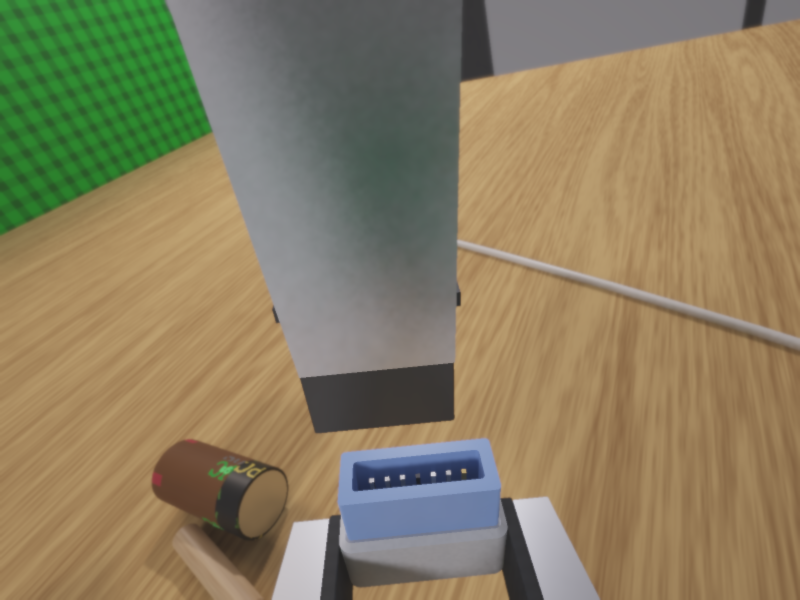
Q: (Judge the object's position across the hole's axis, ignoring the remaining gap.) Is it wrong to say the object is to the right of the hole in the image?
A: Yes

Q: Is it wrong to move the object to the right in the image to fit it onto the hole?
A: No

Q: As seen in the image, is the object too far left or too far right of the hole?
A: Too far left

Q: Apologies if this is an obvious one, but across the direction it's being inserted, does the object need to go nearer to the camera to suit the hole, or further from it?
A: nearer

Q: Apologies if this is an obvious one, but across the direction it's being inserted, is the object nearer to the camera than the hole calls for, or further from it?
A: further
